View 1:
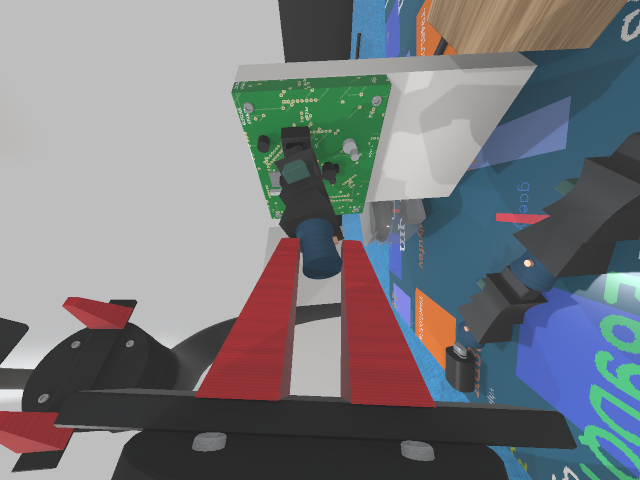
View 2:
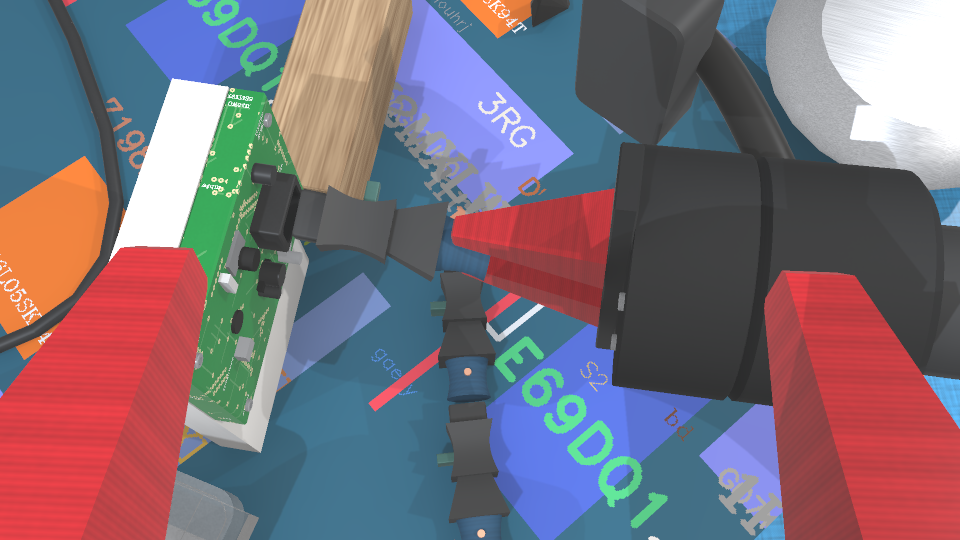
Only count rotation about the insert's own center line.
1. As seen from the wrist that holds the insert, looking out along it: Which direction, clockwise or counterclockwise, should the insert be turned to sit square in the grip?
clockwise

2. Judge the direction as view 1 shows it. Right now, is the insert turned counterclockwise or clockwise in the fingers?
counterclockwise

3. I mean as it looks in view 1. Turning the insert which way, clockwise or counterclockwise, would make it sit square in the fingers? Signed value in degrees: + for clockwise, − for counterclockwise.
17

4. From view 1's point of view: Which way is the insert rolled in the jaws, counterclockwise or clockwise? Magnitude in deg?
counterclockwise, 17 deg
